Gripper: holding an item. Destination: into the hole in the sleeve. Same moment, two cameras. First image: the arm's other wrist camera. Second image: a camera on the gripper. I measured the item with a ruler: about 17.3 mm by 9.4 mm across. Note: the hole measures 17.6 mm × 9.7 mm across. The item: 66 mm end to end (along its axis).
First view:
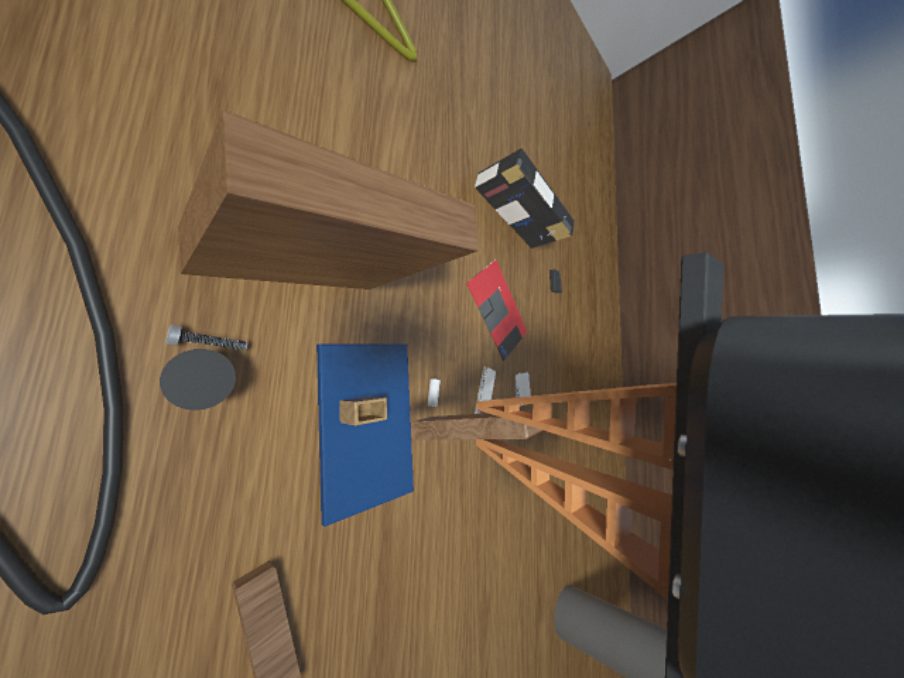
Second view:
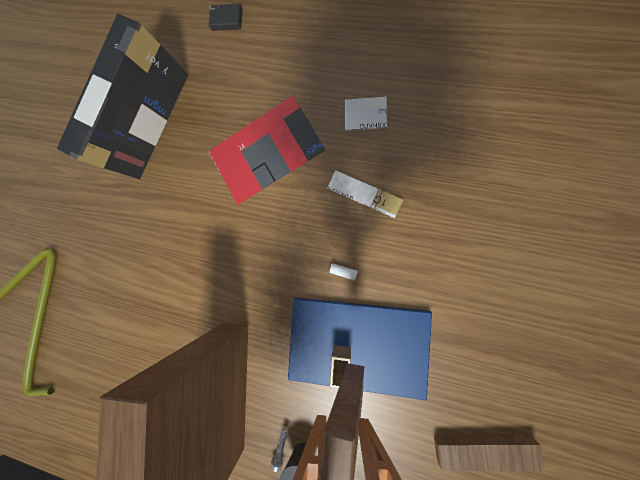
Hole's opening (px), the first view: (371, 411)
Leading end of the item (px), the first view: (421, 427)
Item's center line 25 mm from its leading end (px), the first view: (458, 426)
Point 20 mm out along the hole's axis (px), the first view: (391, 413)
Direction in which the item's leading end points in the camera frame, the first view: [-0.79, 0.18, 0.58]
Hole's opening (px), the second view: (340, 373)
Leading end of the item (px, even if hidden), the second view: (354, 380)
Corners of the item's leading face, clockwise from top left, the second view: (348, 364), (362, 366), (361, 397), (346, 394)
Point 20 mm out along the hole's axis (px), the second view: (338, 391)
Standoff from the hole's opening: 29.4 mm
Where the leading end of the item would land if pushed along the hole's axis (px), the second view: (354, 356)
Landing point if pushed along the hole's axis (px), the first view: (390, 422)
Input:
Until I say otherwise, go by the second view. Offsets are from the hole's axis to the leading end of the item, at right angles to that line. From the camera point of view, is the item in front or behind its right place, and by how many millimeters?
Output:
In front, 12.4 mm
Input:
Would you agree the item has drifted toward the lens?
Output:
Yes
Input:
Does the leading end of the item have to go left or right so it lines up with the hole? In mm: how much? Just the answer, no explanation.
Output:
9.1 mm left
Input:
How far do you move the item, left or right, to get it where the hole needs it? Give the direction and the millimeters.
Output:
9.1 mm left
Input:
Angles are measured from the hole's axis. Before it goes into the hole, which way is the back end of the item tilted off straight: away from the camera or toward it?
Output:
The back end is tilted 9.0° toward the camera.
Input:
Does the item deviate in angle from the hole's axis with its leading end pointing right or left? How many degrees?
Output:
5.7° right
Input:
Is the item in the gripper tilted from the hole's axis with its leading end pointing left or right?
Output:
Right
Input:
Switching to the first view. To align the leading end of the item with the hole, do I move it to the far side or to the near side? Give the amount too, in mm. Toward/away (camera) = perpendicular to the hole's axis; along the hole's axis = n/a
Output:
14.6 mm to the near side
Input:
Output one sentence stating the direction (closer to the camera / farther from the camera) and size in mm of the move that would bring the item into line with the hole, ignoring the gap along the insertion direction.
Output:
Move it 14.6 mm closer to the camera.
